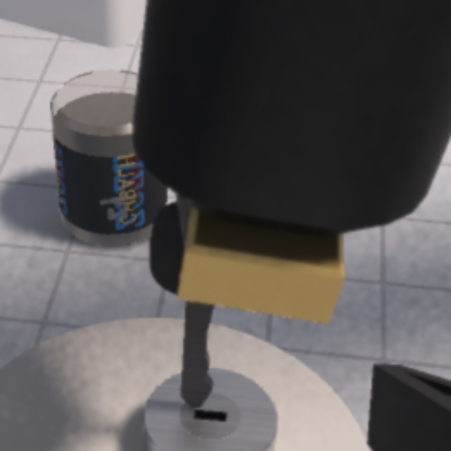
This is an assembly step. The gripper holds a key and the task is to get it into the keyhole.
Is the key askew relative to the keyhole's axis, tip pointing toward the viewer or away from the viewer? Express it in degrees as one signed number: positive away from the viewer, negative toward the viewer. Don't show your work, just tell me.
+3
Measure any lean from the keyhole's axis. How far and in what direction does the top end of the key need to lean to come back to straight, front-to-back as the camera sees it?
3° away from the camera
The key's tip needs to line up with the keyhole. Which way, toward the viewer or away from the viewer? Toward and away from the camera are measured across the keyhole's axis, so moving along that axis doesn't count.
toward
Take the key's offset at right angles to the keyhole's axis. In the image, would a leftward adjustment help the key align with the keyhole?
No
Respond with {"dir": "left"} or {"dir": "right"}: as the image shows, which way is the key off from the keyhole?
{"dir": "left"}
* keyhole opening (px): (210, 415)
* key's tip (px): (196, 403)
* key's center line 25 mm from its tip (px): (202, 317)
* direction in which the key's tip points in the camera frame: [0.00, 0.62, 0.79]
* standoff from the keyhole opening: 2 mm
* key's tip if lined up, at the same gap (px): (210, 410)
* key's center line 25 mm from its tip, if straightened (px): (200, 312)
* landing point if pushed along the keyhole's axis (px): (195, 408)
